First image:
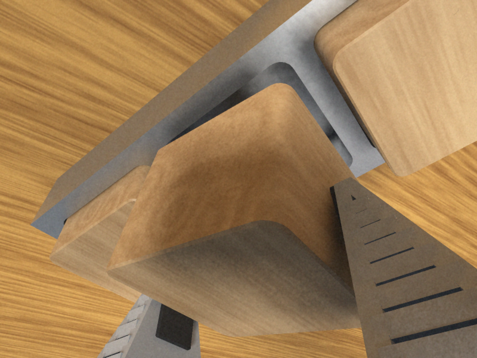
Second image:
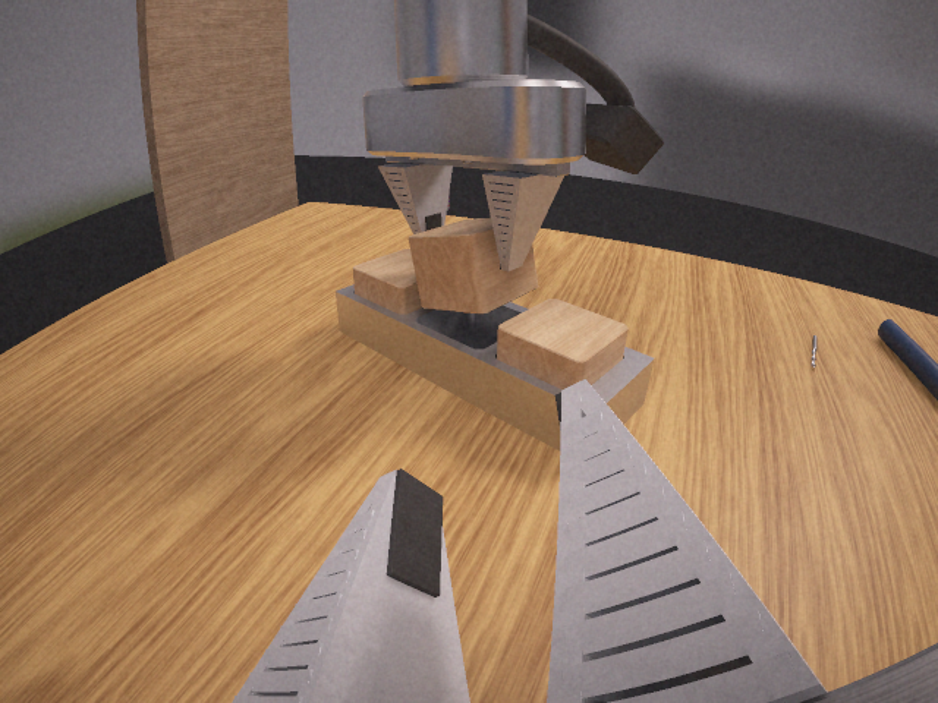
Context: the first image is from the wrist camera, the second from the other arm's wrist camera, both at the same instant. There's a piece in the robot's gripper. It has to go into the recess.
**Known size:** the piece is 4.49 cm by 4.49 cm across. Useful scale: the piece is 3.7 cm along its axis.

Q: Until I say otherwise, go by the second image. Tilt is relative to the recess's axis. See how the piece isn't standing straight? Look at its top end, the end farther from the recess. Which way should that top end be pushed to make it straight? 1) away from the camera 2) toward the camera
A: 2

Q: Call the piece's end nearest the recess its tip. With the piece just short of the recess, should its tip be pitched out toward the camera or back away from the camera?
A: Back away from the camera

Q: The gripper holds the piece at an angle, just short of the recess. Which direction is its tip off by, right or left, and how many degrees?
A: Right, 10.8 degrees

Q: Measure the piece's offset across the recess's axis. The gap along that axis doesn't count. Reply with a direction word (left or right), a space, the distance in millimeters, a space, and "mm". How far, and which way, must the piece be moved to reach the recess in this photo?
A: left 2.3 mm

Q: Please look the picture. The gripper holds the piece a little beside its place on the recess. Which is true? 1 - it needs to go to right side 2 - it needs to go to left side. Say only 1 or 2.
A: 2

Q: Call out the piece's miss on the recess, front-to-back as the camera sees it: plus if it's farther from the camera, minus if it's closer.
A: +2.6 mm

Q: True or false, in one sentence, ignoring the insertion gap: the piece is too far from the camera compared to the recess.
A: True, it is too far from the camera.
